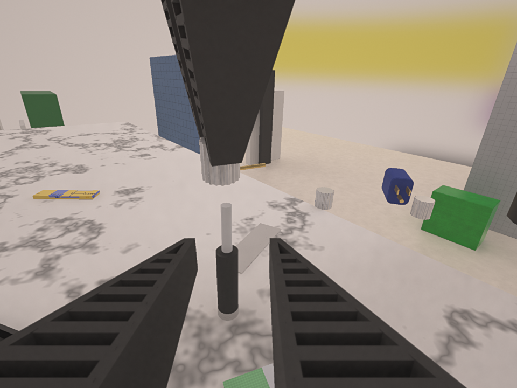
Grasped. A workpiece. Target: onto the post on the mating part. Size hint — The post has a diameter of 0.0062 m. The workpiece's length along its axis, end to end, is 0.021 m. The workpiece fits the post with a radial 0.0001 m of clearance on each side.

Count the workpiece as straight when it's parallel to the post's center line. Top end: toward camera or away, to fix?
away

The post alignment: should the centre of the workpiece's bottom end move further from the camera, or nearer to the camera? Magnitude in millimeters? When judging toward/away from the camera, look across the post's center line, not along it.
8.6 mm nearer

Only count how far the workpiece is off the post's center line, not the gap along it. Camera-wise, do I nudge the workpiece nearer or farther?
nearer

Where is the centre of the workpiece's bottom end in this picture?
(221, 176)

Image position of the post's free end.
(226, 205)

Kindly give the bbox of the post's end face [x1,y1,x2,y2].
[220, 202, 231, 207]

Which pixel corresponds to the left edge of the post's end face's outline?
(220, 205)

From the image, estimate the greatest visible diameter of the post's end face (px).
11

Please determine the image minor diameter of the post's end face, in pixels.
5

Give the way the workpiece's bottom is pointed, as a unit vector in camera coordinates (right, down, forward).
[-0.03, 0.86, 0.51]

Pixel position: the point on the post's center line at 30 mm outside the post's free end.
(225, 150)

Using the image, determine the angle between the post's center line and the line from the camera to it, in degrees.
64.2

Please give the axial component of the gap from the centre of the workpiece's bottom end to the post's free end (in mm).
13.2

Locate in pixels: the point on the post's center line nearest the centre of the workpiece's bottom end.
(225, 182)

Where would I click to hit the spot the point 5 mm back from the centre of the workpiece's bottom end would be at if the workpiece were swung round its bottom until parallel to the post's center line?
(221, 168)

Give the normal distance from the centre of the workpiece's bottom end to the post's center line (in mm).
8.9
